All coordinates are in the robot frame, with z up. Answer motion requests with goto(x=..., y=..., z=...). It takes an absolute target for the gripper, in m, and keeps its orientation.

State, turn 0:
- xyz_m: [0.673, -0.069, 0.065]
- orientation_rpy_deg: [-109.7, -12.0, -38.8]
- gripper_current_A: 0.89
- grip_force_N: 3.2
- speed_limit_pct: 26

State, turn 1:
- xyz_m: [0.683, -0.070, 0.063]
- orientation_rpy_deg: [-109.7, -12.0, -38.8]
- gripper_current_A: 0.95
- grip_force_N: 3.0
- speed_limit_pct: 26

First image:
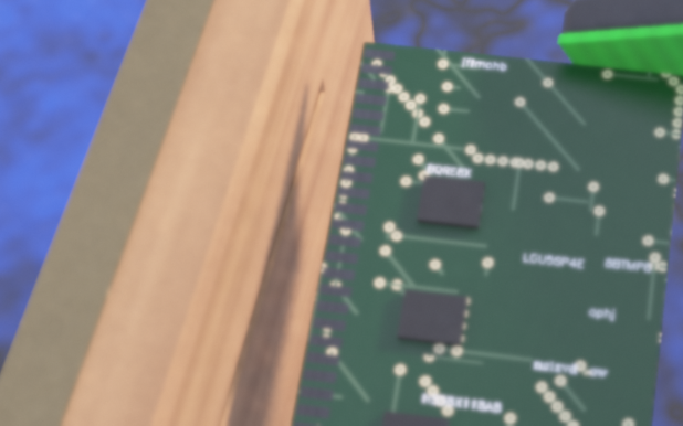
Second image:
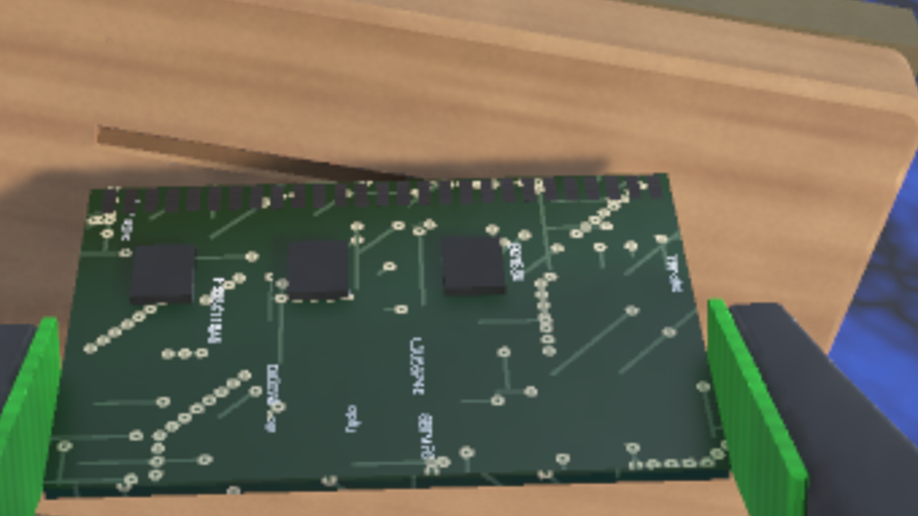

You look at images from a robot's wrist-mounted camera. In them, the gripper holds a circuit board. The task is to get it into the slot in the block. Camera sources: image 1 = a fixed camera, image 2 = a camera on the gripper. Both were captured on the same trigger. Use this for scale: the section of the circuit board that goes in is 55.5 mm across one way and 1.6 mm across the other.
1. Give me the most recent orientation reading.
[-109.7, -12.0, -38.8]
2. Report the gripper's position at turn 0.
[0.673, -0.069, 0.065]
